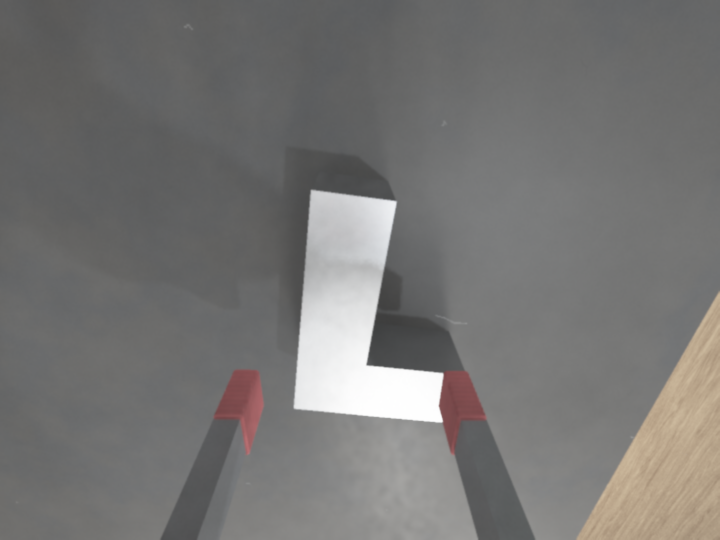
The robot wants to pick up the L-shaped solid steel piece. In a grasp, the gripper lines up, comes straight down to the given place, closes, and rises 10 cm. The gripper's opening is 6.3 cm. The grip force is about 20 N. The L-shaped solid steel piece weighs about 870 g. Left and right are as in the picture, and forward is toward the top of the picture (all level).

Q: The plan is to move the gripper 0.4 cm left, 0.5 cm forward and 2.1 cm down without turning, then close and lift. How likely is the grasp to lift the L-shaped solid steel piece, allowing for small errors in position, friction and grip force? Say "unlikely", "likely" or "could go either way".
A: could go either way
